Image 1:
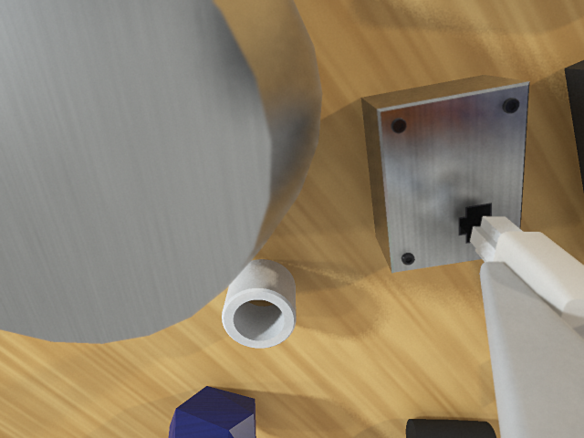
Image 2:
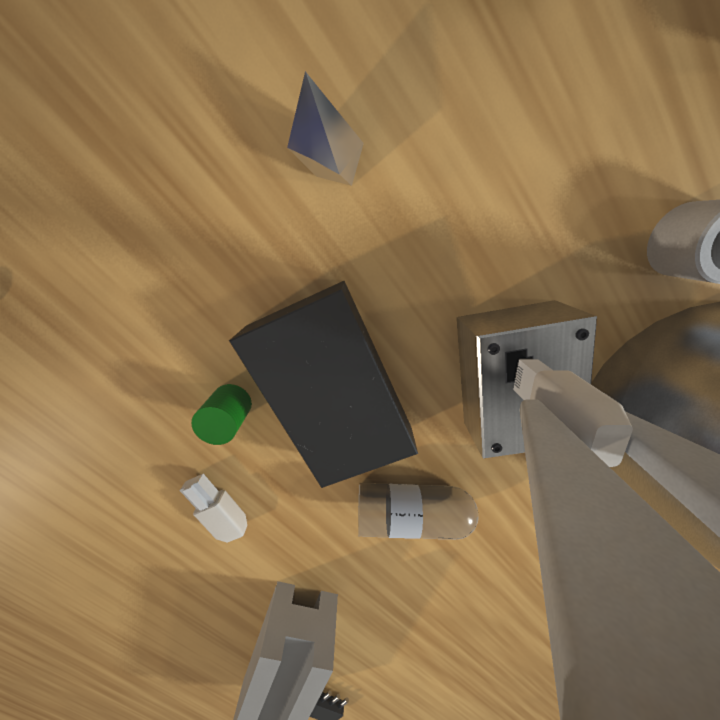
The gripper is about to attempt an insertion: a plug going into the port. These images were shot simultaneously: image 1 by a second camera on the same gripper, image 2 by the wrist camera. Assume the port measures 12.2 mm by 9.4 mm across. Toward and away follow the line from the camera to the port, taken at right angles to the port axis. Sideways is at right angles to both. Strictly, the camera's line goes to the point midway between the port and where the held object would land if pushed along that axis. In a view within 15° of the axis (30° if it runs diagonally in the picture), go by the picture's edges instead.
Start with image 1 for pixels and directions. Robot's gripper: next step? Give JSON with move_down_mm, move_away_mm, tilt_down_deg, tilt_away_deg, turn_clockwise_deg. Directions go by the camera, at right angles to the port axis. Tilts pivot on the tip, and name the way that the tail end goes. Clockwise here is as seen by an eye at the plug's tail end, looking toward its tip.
{"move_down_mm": 0.1, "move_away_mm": 0.0, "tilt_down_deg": -1, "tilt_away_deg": 1, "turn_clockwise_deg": -10}
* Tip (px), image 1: (489, 233)
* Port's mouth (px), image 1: (478, 223)
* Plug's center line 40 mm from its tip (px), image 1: (575, 319)
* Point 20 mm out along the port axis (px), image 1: (510, 254)
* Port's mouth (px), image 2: (516, 366)
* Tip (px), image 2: (525, 374)
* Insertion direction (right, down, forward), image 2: [0.00, -0.37, 0.93]
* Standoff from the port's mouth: 0.0074 m
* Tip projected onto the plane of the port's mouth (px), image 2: (516, 366)
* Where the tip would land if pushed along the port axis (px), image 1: (478, 223)
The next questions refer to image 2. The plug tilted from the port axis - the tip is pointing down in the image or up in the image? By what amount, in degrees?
Down, 1°
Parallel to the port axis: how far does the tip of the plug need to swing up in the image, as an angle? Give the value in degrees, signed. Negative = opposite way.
+1
